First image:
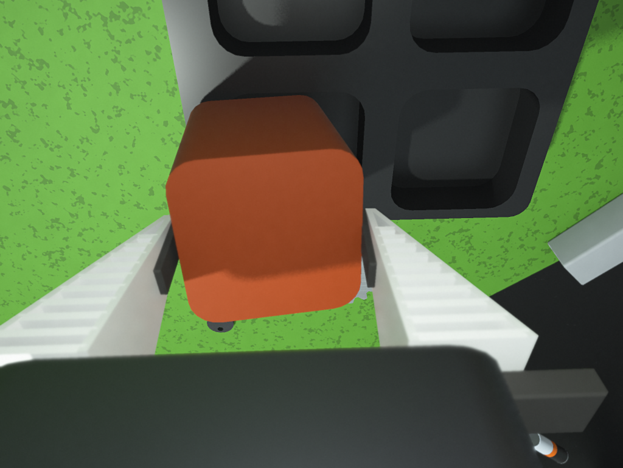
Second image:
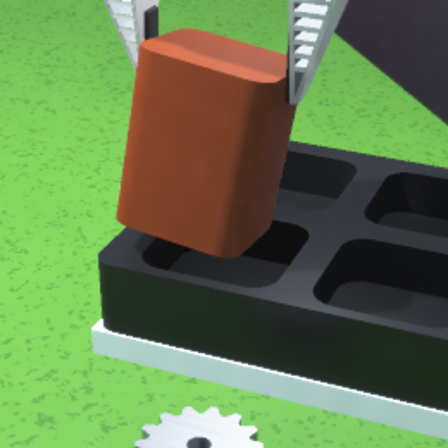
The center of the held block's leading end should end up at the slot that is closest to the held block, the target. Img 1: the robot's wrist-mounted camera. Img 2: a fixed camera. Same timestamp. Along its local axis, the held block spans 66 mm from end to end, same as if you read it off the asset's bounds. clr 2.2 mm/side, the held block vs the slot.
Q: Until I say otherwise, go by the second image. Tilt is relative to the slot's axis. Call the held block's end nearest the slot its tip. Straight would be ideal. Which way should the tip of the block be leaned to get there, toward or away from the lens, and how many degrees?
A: Away from the lens, 5°

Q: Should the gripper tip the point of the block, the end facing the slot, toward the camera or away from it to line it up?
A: Away from it

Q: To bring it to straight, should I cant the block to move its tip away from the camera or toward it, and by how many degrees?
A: Tip away from the camera, 5°

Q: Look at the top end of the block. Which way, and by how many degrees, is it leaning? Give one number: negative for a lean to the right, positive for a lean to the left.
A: -10°

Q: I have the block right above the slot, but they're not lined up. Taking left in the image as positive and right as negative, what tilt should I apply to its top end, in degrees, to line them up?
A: 10°

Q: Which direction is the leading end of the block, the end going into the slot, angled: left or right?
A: left

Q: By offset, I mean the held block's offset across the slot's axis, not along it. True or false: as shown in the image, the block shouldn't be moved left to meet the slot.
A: True

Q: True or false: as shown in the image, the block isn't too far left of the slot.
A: False

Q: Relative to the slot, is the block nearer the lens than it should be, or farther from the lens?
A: Farther
